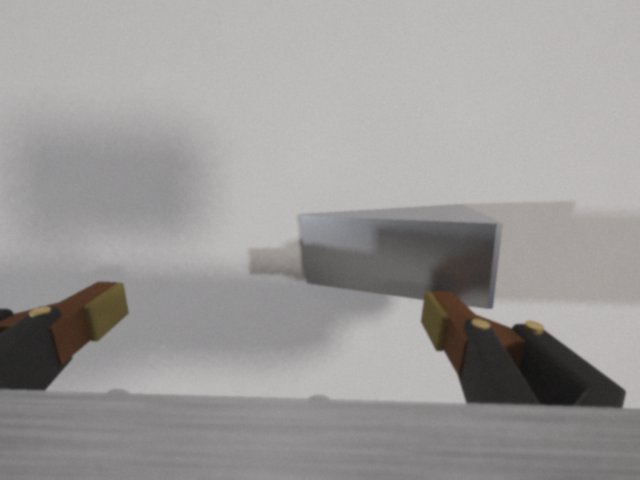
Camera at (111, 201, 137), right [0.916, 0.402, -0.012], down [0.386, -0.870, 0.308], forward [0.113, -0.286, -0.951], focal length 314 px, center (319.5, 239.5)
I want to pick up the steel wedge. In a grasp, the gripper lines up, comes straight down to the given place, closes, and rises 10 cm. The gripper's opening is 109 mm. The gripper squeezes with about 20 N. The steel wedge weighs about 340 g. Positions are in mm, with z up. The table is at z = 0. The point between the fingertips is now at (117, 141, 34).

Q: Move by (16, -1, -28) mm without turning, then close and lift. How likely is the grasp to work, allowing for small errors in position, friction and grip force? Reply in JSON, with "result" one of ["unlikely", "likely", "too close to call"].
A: {"result": "unlikely"}

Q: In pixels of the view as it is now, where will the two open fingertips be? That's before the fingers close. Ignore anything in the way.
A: (196, 282) and (433, 288)

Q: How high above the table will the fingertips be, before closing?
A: 7 mm

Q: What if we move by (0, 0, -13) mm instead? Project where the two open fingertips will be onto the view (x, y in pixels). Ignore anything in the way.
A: (146, 282) and (412, 290)

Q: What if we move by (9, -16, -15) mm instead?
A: (159, 319) and (412, 326)

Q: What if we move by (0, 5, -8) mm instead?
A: (142, 278) and (422, 285)

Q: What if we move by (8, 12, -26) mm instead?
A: (186, 254) and (434, 261)
